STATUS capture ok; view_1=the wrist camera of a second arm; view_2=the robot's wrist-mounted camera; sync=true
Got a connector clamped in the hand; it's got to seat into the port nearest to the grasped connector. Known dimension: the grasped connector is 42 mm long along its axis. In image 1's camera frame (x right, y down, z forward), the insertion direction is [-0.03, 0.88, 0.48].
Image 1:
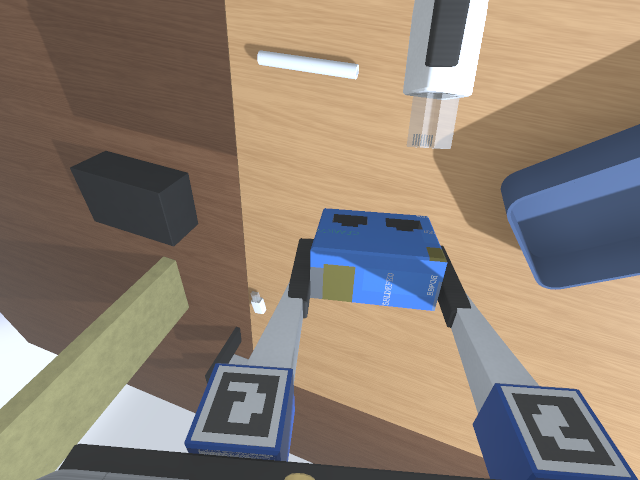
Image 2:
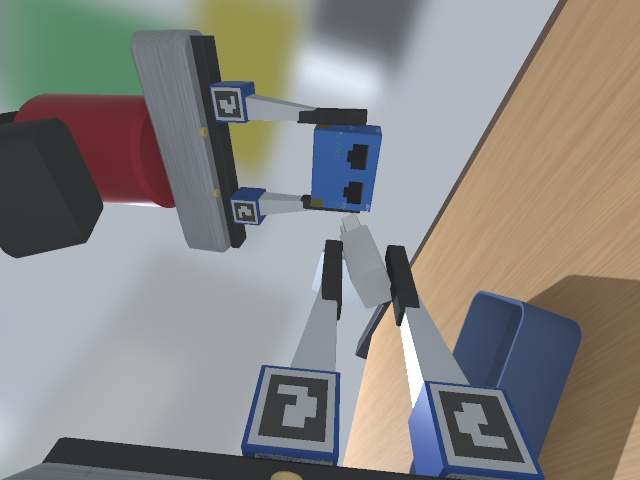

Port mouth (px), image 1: (403, 223)
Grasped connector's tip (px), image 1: (428, 147)
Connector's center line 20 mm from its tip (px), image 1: (439, 76)
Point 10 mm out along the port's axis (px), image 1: (408, 196)
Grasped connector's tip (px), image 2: (352, 225)
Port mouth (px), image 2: (354, 193)
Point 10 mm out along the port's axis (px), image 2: (354, 201)
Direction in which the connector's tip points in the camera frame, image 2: [-0.09, -0.56, 0.82]
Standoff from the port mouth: 26.5 mm
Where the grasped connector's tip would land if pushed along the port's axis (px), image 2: (354, 199)
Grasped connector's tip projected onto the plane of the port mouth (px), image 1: (413, 224)
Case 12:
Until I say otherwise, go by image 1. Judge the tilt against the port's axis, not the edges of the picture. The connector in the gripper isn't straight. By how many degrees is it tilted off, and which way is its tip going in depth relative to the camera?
11°, tip toward the camera
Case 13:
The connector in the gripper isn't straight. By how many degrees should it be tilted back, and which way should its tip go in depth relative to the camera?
11°, tip away from the camera
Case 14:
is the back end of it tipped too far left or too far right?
left
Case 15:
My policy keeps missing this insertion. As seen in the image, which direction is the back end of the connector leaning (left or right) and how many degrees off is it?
Left, 2 degrees
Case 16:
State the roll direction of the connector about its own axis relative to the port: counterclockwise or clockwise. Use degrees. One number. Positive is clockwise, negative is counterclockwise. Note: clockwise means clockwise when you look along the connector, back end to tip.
-28
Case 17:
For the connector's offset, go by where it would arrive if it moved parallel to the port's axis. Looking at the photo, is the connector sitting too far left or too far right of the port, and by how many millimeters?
Too far right, 3.5 mm
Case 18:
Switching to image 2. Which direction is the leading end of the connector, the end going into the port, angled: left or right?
left
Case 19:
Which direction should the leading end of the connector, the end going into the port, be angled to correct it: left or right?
right
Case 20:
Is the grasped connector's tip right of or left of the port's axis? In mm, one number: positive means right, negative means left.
-0.3
